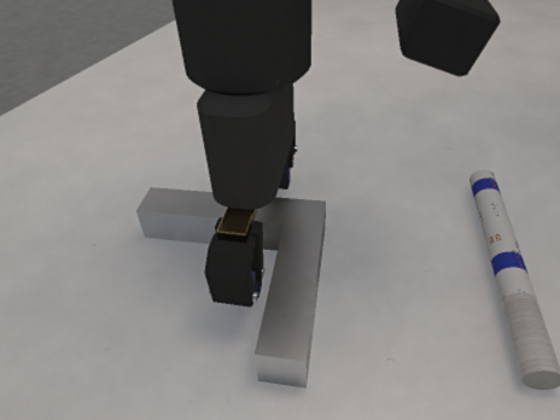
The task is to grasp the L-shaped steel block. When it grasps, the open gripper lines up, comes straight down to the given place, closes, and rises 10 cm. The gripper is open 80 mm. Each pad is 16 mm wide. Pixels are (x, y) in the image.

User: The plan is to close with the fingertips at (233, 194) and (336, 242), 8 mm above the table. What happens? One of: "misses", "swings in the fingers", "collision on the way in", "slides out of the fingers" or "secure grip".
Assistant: slides out of the fingers
